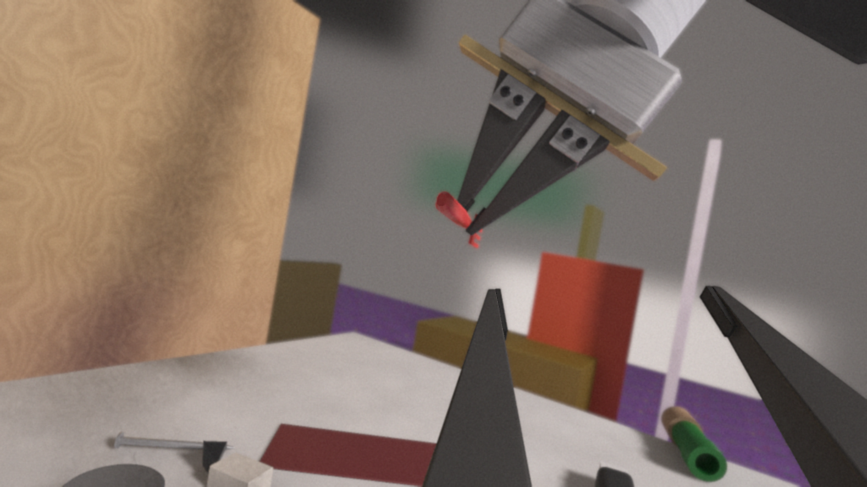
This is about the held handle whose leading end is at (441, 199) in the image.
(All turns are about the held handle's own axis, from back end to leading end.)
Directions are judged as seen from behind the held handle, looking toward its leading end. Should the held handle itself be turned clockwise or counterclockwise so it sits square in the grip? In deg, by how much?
Counterclockwise, 25°

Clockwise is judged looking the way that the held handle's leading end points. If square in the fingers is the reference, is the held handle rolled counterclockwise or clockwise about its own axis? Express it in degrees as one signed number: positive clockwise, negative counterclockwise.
25

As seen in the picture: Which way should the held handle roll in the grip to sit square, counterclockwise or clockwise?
Clockwise

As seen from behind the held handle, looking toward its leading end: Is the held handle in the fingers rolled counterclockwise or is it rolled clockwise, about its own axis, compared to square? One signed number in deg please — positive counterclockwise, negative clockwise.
-25
